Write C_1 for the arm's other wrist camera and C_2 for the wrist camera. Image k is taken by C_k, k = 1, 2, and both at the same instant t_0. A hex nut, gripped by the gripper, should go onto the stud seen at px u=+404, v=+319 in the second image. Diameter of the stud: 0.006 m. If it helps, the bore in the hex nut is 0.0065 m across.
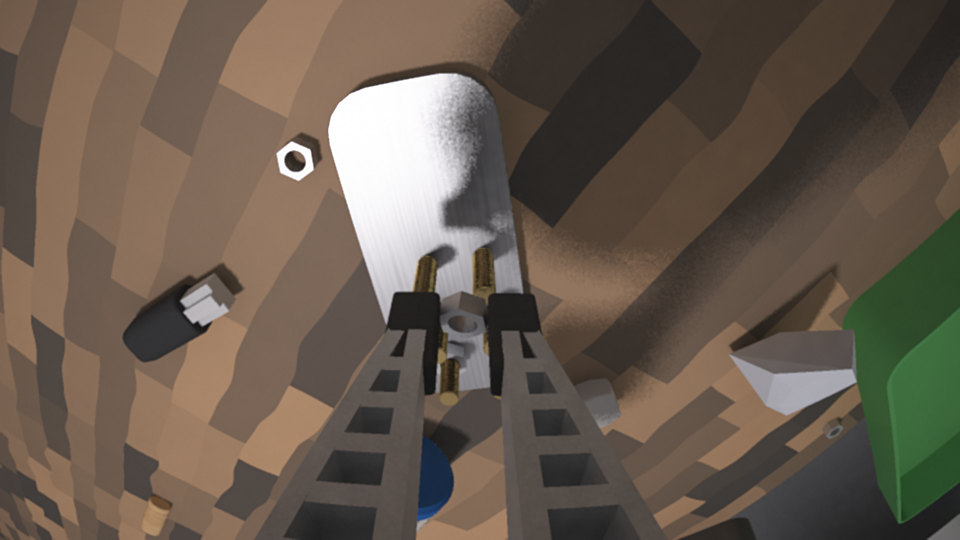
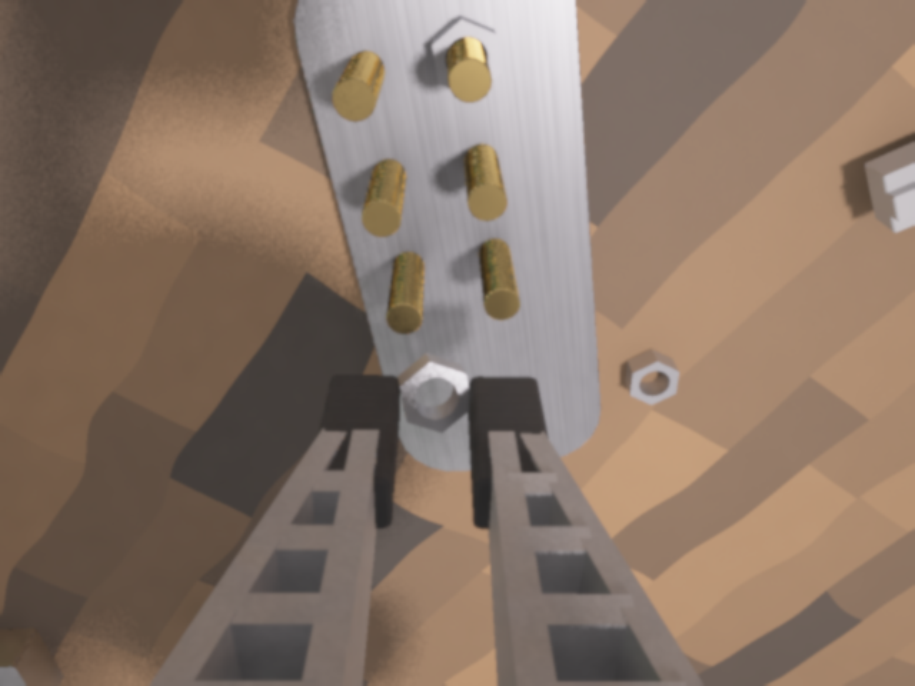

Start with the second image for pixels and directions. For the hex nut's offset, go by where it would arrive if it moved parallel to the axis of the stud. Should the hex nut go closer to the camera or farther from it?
Closer
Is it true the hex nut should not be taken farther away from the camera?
Yes
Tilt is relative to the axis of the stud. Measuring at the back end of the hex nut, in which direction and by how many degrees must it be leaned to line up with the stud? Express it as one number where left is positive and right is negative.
+7°
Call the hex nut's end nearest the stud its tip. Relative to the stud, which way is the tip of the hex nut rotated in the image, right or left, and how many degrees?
Left, 7 degrees
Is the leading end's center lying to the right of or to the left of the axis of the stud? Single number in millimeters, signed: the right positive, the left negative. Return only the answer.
5
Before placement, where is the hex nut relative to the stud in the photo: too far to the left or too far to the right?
It's too far to the right.
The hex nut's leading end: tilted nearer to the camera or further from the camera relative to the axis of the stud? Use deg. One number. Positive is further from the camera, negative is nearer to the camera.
17
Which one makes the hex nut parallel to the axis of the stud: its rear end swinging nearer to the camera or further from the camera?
further
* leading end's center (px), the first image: [465, 305]
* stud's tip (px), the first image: [484, 297]
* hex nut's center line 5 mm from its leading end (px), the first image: [462, 324]
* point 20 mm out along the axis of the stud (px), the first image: [487, 351]
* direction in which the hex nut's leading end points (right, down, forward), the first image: [0.12, -0.74, 0.66]
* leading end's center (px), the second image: [432, 386]
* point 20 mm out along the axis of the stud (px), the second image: [397, 394]
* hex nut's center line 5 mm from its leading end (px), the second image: [436, 398]
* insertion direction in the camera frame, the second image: [-0.02, -0.53, 0.85]
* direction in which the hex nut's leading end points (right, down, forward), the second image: [-0.16, -0.27, 0.95]
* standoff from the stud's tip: 11 mm
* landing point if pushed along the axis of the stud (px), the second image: [432, 348]
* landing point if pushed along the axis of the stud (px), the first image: [466, 278]
